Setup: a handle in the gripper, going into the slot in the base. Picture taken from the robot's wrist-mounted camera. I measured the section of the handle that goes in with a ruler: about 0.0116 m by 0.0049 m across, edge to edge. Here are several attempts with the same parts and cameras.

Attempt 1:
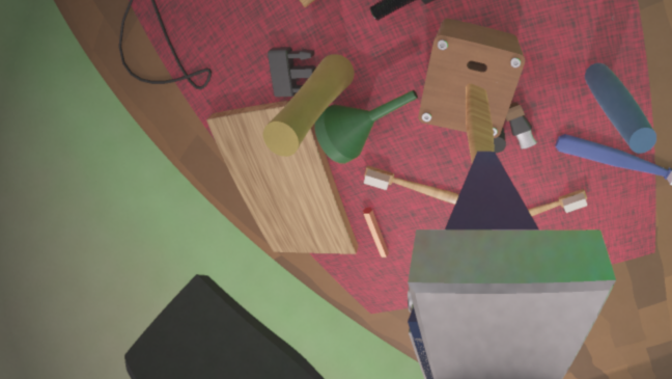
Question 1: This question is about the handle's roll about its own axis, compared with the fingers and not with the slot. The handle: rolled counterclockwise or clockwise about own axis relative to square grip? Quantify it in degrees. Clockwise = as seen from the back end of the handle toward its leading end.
24.4 degrees clockwise

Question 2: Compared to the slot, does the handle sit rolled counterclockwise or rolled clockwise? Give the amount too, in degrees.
10.3 degrees clockwise

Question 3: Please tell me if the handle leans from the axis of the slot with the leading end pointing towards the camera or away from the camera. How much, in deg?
6.4 degrees away

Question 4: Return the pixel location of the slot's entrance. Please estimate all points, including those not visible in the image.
(477, 66)

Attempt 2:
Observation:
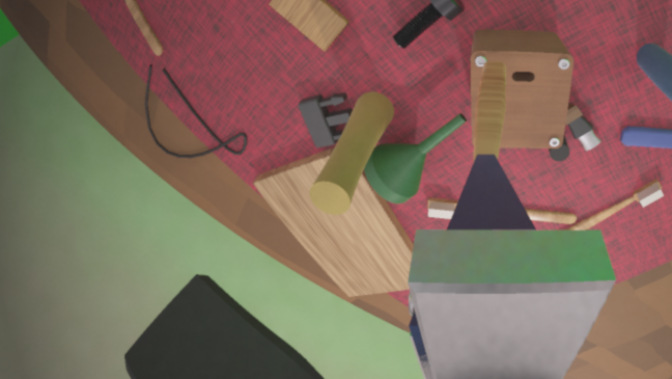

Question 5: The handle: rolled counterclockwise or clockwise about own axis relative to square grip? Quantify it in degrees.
0.0 degrees

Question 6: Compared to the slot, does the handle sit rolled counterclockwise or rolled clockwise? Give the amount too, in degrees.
0.9 degrees clockwise

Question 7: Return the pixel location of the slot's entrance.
(523, 76)

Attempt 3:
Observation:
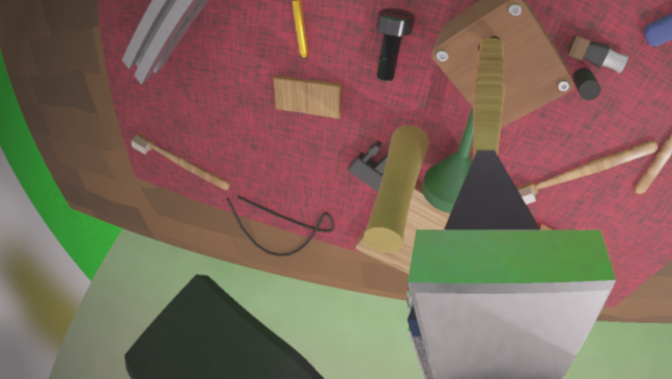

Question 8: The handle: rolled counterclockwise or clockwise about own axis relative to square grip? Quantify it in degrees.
0.2 degrees clockwise

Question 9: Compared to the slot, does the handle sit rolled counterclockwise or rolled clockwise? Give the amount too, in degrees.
35.3 degrees clockwise

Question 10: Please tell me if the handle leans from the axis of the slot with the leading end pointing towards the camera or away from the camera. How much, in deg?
3.9 degrees towards

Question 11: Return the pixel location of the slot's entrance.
(489, 44)

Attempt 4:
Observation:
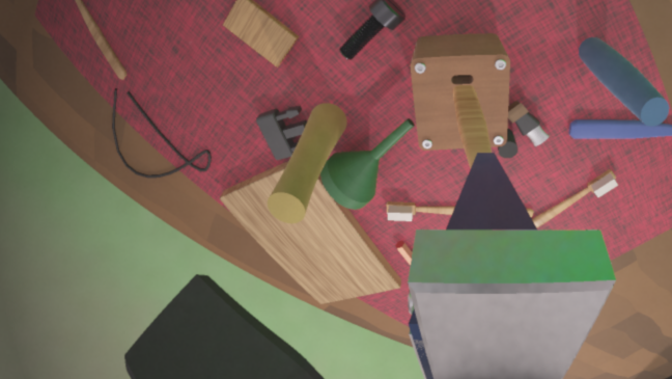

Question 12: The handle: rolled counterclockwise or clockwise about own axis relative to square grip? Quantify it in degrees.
0.1 degrees clockwise

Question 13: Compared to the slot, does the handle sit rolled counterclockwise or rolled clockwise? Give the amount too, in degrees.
0.9 degrees clockwise

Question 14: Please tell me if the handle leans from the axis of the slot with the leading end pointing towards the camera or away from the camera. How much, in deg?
6.2 degrees away

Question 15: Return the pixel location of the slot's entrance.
(462, 79)
